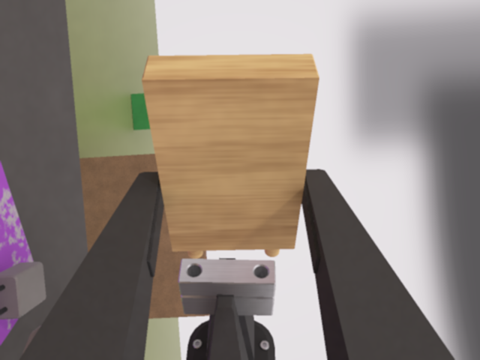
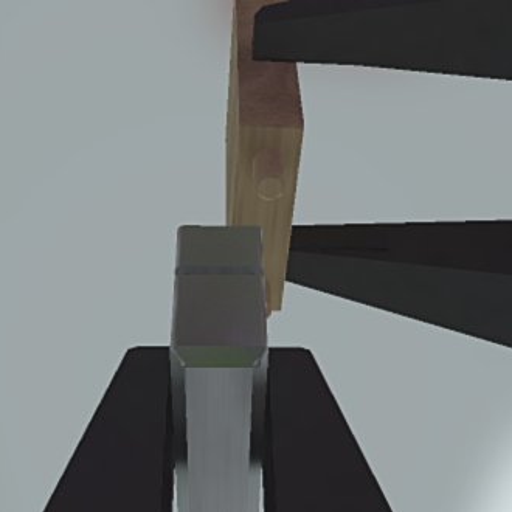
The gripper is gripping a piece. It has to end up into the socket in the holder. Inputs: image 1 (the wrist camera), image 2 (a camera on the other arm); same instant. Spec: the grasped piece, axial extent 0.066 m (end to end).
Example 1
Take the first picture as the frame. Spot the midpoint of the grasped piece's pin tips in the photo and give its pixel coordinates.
(233, 252)
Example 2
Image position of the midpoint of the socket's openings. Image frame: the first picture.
(227, 270)
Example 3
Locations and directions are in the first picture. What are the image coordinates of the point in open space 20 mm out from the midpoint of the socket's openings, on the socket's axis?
(226, 236)
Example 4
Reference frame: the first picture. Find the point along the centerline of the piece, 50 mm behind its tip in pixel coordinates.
(231, 126)
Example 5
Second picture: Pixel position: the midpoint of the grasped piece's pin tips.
(263, 254)
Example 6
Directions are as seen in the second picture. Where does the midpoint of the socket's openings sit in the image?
(219, 328)
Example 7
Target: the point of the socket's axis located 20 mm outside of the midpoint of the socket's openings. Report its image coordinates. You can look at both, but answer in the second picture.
(219, 241)
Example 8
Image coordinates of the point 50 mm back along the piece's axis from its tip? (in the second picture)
(255, 99)
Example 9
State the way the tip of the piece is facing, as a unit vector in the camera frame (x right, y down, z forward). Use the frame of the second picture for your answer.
[0.00, 0.70, -0.71]
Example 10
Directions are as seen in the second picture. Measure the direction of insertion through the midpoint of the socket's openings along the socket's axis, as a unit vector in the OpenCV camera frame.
[0.00, 0.70, -0.71]
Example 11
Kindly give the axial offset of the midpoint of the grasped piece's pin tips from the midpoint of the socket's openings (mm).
20 mm
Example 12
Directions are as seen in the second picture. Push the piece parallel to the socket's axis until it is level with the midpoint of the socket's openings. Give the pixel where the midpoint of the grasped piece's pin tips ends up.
(268, 342)
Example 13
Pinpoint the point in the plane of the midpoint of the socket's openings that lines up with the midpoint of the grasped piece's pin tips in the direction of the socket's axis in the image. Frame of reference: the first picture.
(234, 287)
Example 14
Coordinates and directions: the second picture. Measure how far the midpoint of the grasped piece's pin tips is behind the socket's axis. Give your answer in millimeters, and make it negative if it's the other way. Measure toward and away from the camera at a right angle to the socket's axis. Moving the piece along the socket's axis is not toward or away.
3
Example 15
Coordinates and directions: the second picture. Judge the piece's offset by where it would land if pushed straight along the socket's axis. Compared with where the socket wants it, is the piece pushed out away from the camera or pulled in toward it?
Pushed out
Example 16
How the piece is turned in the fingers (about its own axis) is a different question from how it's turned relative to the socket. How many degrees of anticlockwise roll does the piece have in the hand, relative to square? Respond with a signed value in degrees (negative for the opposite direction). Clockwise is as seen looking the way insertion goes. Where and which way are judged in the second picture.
0
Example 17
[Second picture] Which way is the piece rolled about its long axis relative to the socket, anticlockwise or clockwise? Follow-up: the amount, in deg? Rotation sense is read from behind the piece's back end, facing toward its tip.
anticlockwise, 3 deg
